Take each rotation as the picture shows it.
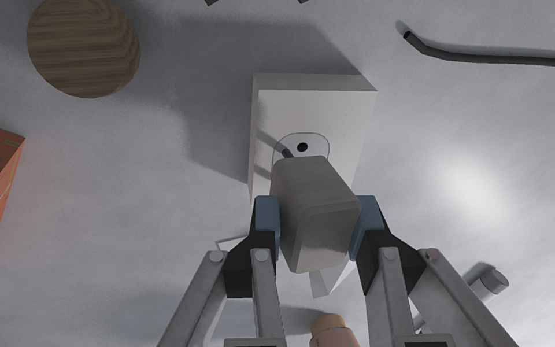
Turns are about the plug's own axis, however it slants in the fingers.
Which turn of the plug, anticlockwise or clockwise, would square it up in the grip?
Anticlockwise
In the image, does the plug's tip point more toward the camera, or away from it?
Away
